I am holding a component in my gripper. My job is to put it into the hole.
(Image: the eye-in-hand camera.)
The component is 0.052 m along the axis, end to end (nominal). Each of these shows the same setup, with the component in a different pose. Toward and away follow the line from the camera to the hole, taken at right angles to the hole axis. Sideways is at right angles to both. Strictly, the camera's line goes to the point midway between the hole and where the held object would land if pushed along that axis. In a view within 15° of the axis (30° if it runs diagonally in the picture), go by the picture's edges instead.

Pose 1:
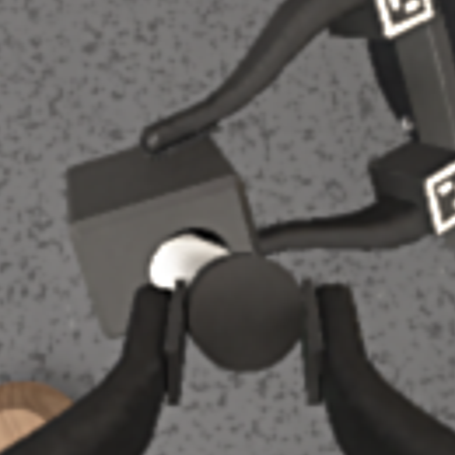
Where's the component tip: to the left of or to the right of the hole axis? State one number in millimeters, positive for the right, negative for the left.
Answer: -2.0
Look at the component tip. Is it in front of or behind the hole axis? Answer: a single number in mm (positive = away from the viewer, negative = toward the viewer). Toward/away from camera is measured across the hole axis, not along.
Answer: -8.1
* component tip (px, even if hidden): (185, 270)
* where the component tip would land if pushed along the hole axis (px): (171, 232)

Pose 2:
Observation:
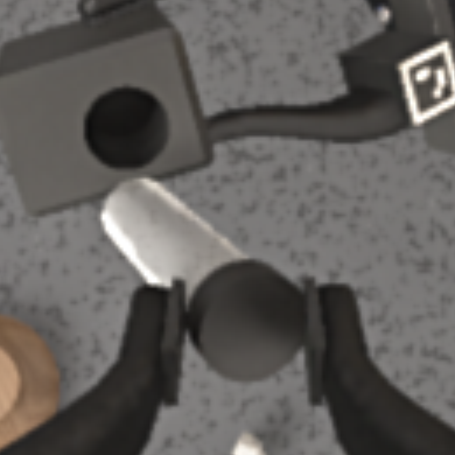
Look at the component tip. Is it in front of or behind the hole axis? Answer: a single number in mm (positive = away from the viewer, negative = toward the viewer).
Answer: 12.3
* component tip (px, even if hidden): (136, 210)
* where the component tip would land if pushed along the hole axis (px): (132, 195)

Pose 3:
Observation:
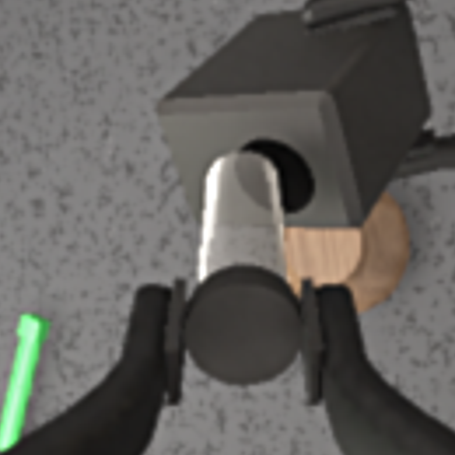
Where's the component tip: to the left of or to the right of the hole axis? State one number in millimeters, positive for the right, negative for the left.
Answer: -3.5
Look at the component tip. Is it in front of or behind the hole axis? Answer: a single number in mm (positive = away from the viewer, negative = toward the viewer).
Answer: 3.0
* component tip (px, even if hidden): (243, 182)
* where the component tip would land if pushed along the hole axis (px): (250, 173)

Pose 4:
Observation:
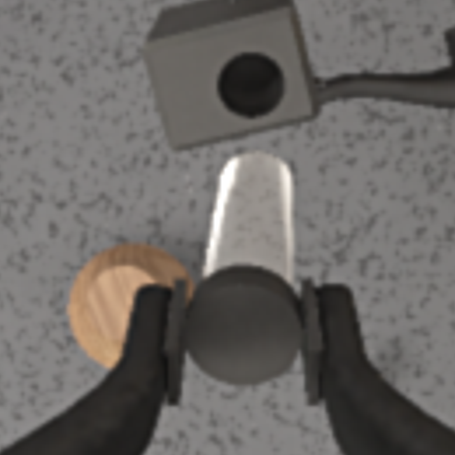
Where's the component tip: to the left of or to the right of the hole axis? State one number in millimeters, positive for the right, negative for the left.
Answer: 0.2
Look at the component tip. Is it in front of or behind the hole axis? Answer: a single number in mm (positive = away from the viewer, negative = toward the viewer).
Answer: 3.9
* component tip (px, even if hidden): (256, 182)
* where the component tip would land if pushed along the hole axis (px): (253, 102)

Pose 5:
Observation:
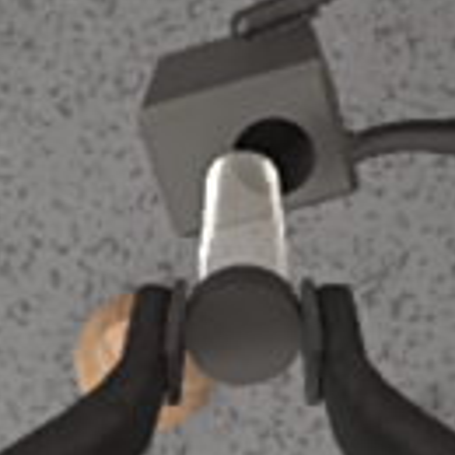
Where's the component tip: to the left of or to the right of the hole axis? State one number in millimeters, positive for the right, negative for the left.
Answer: -5.6
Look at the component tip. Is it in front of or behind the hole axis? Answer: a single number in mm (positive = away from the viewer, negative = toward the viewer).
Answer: 1.3
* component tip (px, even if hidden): (243, 182)
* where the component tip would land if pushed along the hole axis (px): (243, 166)

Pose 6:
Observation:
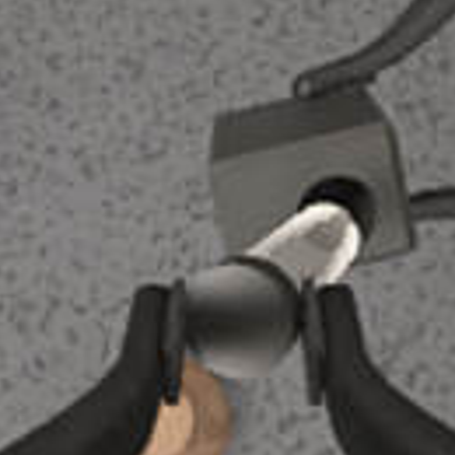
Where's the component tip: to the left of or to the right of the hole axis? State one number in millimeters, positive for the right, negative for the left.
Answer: -3.3
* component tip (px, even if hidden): (325, 237)
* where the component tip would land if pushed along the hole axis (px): (319, 215)

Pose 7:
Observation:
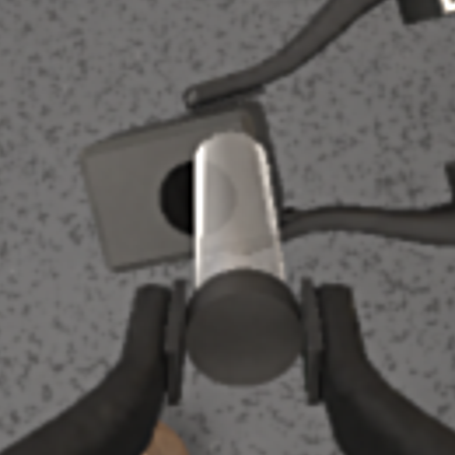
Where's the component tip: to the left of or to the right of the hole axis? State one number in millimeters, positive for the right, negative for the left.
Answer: 8.4
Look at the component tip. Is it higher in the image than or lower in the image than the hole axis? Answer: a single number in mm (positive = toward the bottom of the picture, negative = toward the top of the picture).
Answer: -9.9
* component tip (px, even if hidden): (230, 161)
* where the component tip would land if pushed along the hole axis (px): (240, 149)
